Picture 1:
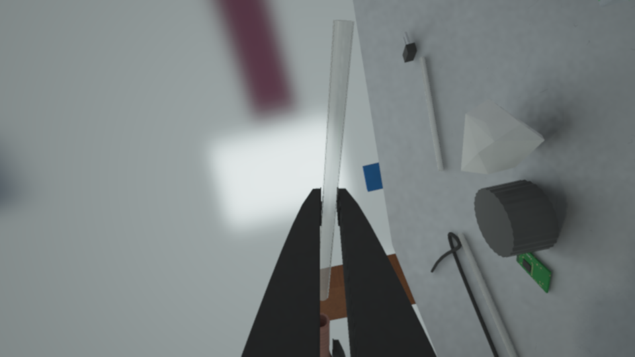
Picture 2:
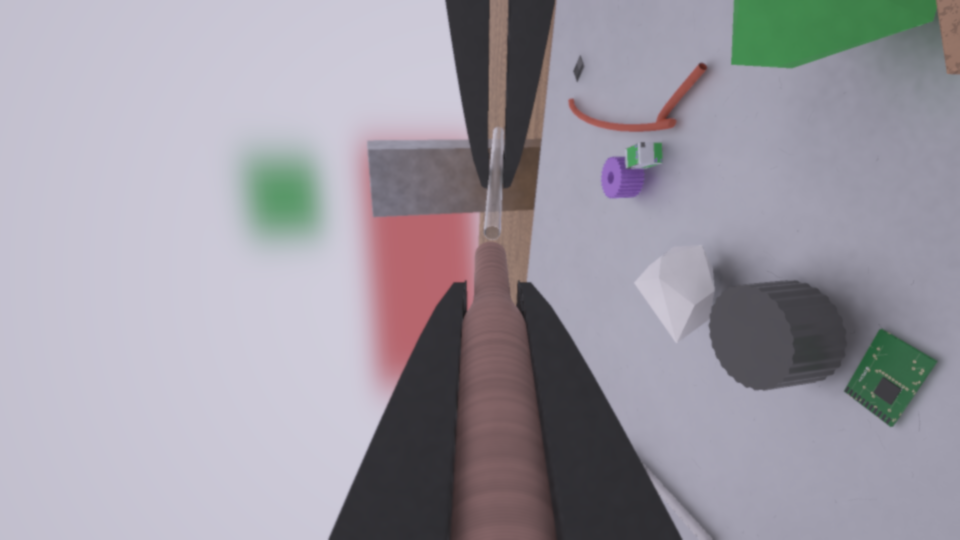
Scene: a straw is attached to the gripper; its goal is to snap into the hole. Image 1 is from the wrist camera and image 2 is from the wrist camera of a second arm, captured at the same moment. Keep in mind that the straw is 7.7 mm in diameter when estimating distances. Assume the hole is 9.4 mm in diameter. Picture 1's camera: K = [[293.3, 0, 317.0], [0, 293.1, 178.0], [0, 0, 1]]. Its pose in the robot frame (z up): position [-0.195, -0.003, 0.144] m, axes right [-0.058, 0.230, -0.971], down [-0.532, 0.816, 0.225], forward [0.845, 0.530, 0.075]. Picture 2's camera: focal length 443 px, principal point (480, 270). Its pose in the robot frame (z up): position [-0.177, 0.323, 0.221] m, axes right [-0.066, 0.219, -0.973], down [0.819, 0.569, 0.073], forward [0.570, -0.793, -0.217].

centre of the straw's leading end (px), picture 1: (322, 295)
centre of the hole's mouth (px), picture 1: (320, 320)
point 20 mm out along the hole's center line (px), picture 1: (320, 299)
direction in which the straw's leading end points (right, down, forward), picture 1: [-0.04, 0.86, 0.52]
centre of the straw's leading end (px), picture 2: (492, 232)
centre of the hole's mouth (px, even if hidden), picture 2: (490, 255)
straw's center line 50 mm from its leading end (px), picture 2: (495, 188)
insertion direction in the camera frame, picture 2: [0.00, 0.50, -0.86]
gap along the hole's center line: 23.0 mm
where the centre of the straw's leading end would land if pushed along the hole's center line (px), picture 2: (493, 257)
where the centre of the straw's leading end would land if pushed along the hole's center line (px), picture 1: (322, 319)

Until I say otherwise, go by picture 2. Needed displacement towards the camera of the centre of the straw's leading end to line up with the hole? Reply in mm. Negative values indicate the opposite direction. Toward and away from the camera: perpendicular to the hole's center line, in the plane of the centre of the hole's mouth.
1.0

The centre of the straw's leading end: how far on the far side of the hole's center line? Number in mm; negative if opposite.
1.0

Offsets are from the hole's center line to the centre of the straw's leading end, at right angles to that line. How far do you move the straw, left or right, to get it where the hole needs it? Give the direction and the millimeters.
1.2 mm left

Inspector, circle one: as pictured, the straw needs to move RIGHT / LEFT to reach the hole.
Left

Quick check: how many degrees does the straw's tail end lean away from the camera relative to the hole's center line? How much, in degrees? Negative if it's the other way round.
-3

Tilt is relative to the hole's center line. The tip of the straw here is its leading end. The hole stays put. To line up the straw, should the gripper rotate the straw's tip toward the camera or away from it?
Rotate the tip 3° toward the camera.

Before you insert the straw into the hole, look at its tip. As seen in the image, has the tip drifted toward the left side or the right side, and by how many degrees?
The left side, 3 degrees

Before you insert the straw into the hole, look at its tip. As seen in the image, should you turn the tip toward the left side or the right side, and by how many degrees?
The right side, 3 degrees

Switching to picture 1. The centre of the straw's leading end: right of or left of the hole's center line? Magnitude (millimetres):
right, 1.3 mm

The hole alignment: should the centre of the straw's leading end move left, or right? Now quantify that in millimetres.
left, 1.3 mm
